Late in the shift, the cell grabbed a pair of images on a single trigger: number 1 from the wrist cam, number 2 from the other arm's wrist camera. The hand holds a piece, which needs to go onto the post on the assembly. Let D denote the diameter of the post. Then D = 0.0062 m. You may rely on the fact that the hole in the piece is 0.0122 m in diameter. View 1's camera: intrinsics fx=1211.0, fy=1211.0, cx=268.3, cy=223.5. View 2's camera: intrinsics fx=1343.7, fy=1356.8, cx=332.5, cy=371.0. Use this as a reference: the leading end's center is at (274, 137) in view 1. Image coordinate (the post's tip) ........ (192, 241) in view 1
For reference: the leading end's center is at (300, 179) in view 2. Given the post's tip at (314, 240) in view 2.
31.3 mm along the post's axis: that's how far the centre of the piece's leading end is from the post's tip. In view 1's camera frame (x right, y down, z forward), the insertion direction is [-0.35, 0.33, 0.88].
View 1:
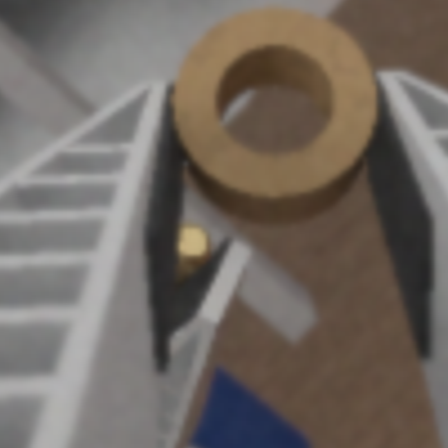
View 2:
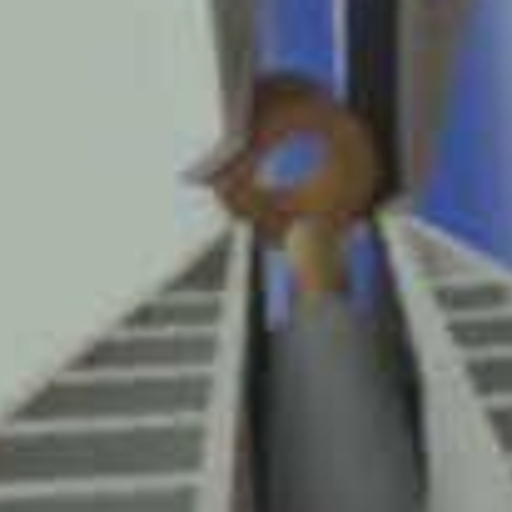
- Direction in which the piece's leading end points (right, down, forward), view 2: [0.34, 0.53, -0.77]
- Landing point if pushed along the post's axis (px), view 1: (192, 228)
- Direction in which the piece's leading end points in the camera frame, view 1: [0.00, 0.29, 0.96]

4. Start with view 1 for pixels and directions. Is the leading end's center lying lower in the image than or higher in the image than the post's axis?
Higher

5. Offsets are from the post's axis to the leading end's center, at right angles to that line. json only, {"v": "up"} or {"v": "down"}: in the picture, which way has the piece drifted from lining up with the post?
{"v": "up"}
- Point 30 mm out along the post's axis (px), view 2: (306, 169)
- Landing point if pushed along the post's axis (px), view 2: (308, 256)

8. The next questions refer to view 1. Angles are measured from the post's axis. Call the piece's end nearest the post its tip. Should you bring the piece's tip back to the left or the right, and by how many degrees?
The left, 20°

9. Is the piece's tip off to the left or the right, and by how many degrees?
The right, 20°
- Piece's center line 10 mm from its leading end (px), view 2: (276, 148)
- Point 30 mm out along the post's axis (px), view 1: (271, 156)
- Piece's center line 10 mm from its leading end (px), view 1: (274, 102)

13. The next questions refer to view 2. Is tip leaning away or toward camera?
away
